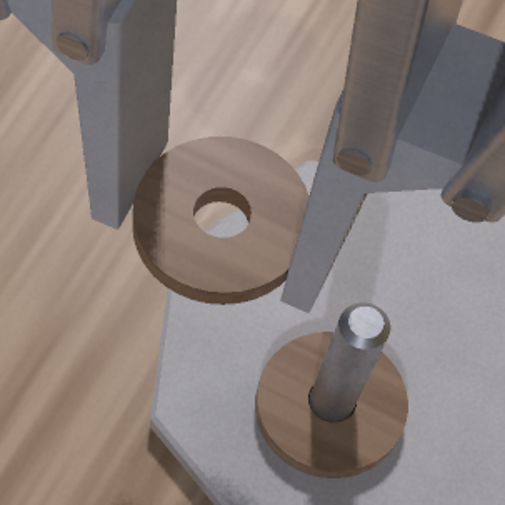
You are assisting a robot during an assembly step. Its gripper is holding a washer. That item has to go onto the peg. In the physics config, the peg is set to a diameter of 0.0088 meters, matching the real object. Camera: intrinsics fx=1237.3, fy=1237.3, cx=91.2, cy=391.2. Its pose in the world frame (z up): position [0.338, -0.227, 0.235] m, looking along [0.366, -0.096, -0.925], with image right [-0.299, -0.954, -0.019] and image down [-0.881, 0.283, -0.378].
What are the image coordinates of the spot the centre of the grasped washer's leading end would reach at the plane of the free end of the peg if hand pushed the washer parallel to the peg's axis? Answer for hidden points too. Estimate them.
(216, 251)
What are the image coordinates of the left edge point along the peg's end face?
(348, 317)
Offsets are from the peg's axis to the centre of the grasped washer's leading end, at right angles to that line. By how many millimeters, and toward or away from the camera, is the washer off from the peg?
6 mm away from the camera.
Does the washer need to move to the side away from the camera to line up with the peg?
No
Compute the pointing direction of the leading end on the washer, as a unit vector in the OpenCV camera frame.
[0.02, 0.38, 0.93]
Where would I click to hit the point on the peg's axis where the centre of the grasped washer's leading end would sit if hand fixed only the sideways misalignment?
(375, 299)
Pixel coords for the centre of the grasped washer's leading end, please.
(220, 226)
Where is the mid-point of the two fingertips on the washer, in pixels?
(222, 219)
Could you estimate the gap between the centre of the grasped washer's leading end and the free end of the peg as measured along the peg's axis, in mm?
8
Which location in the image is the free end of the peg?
(366, 322)
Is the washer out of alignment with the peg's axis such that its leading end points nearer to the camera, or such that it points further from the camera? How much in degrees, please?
0°
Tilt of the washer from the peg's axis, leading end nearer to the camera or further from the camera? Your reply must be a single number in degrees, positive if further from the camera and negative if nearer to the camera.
0
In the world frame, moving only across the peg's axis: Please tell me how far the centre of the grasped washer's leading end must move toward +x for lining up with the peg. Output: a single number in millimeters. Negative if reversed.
-21
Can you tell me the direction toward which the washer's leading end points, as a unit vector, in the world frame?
[0.00, 0.00, -1.00]
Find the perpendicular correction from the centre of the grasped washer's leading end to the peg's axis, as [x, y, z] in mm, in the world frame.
[-20.5, -19.4, 0.0]
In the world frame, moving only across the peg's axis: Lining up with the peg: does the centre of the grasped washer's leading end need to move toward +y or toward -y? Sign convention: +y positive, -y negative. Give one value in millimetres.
-19
